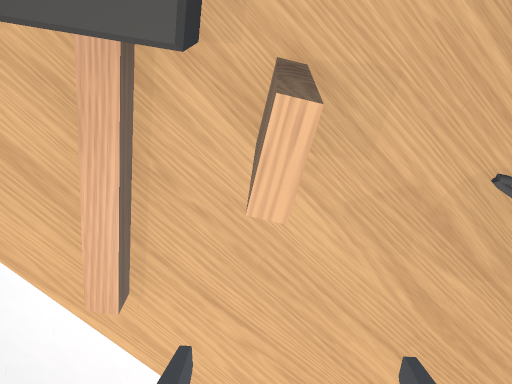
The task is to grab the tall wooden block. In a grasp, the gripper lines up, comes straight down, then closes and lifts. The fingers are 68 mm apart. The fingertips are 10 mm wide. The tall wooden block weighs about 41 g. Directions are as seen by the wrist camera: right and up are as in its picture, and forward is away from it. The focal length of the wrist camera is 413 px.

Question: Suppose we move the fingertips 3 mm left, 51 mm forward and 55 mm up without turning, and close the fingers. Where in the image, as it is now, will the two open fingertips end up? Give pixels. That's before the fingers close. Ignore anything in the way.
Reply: [202, 189] and [353, 194]

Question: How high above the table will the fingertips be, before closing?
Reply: 57 mm

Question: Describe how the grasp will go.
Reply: It's held firmly, and lifts cleanly.

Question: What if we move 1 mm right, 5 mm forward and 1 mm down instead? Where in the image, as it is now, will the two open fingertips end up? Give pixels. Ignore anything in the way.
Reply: [196, 353] and [397, 363]
